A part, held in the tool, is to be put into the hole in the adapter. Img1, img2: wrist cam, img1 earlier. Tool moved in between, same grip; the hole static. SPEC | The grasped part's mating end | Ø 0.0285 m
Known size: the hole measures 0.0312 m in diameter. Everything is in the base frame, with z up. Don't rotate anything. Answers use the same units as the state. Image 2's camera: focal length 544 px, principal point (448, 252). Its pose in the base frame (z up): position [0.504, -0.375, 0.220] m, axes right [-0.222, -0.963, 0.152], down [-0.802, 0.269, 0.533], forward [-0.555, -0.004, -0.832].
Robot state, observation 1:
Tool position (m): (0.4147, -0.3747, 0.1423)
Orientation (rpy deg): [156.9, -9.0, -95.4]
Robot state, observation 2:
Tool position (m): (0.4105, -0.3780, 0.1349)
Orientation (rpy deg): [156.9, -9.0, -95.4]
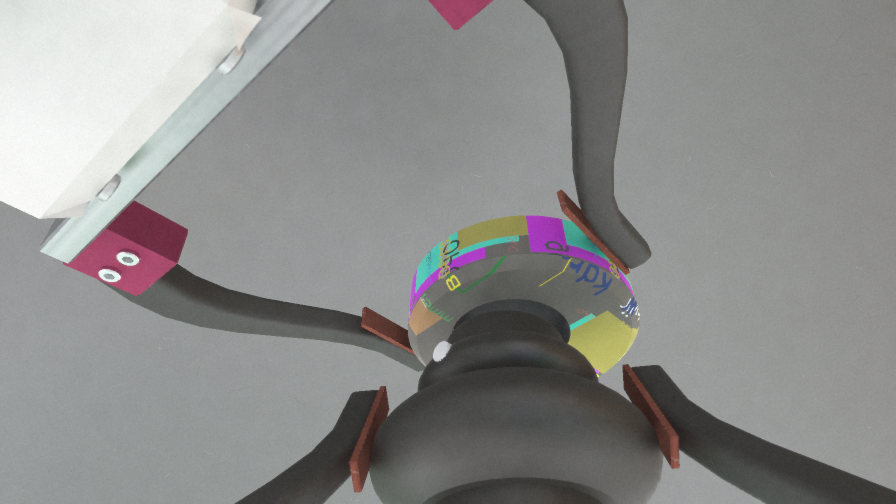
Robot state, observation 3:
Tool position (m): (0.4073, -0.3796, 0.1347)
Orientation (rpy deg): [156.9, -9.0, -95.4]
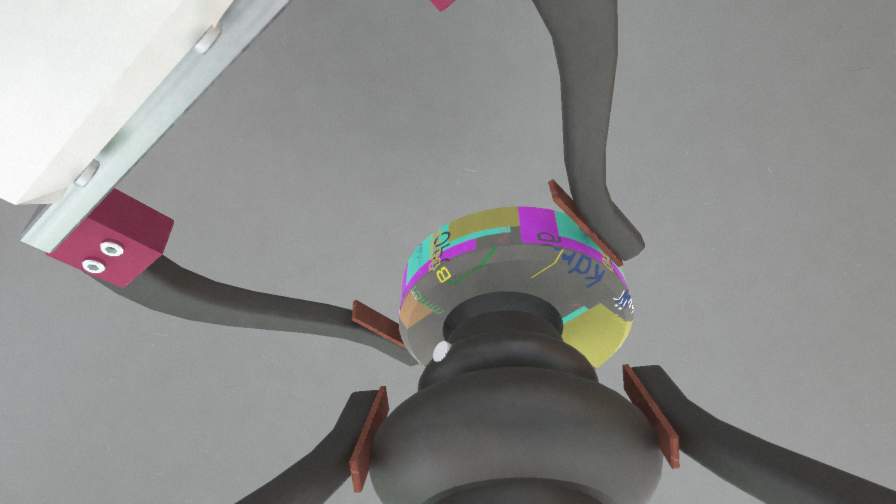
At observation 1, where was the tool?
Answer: (0.4147, -0.3747, 0.1423)

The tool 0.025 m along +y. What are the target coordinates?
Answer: (0.4073, -0.3546, 0.1347)

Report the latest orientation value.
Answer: [156.9, -9.0, -95.4]
